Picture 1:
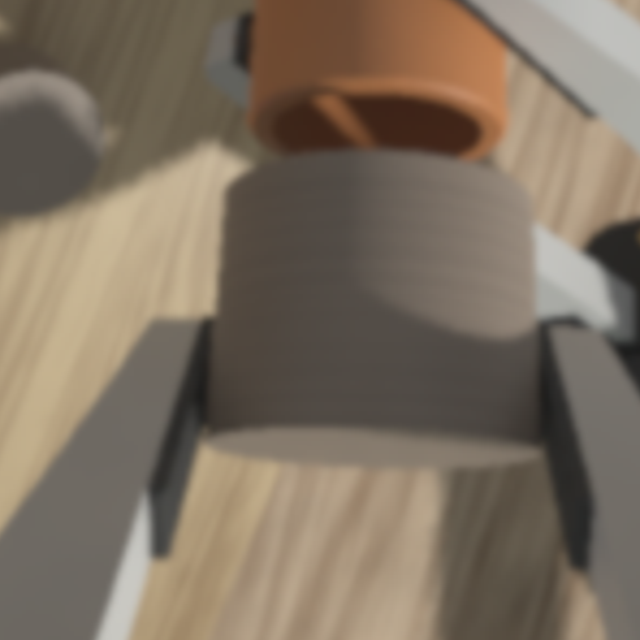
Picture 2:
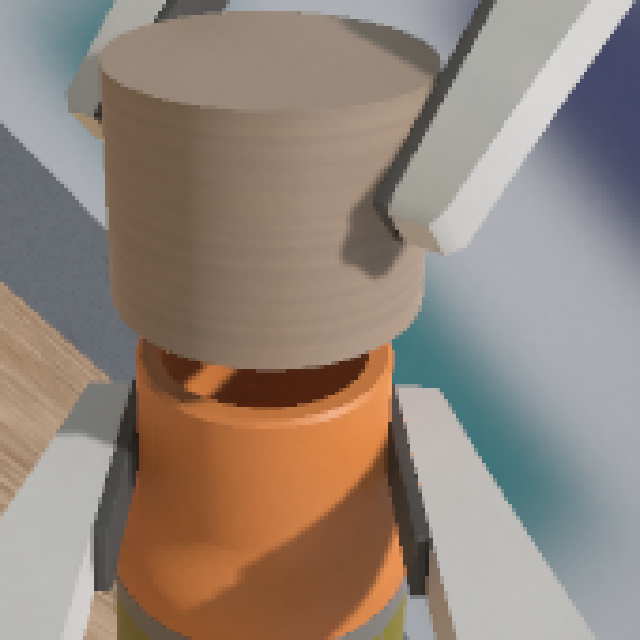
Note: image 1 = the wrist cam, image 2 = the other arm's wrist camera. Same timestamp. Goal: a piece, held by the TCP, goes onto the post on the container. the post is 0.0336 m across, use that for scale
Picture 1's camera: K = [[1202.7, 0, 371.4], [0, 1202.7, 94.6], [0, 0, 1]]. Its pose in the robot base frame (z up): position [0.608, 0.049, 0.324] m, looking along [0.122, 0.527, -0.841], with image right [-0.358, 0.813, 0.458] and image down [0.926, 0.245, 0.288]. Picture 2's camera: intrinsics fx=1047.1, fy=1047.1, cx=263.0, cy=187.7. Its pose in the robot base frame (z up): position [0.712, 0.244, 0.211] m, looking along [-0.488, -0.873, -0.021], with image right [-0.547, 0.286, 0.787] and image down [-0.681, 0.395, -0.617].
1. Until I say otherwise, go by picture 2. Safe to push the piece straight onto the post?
Yes. It's lined up and straight, so push it straight on.
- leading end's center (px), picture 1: [378, 202]
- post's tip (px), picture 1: [376, 134]
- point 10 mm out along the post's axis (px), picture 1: [374, 208]
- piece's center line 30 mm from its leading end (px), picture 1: [371, 448]
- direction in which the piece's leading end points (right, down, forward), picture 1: [0.03, -0.92, 0.39]
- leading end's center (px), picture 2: [266, 284]
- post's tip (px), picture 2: [264, 345]
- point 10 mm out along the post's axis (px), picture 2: [265, 277]
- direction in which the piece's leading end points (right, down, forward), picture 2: [-0.01, 0.91, 0.41]
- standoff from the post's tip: 9 mm
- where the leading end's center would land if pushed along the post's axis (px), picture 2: [265, 346]
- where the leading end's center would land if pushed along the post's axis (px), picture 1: [379, 134]
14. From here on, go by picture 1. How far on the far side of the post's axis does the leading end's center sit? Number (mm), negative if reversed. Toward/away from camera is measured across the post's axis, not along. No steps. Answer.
0
